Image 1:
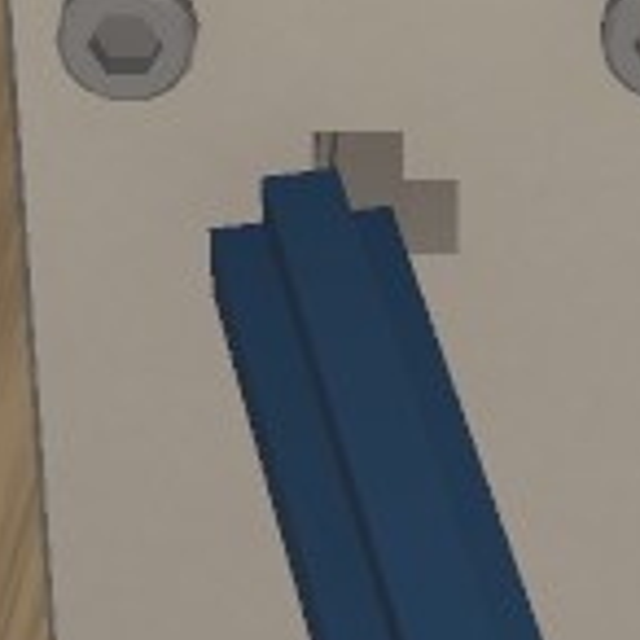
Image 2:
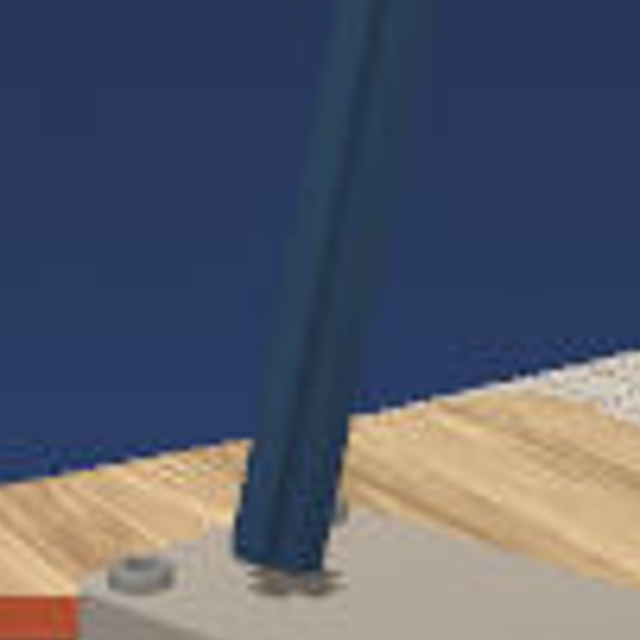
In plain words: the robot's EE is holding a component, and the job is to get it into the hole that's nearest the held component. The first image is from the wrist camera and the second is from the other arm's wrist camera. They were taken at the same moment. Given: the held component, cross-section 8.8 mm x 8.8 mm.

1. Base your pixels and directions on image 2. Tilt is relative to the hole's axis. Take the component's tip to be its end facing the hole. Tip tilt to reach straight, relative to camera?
8° away from the camera.
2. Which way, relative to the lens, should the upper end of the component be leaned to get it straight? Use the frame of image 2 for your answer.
Toward the lens
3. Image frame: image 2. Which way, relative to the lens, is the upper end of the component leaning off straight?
Away from the lens
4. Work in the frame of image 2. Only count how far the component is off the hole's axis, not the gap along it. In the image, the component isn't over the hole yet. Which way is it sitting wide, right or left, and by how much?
Left, 1.9 mm
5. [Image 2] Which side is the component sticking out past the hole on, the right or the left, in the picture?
left
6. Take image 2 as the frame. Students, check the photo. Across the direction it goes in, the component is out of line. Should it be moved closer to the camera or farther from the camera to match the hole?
Farther
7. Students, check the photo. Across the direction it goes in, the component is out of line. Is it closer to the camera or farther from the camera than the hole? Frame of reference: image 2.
Closer
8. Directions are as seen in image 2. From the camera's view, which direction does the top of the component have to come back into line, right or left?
Left
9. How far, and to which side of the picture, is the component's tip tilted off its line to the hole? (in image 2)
12° to the left
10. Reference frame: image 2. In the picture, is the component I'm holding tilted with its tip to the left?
Yes
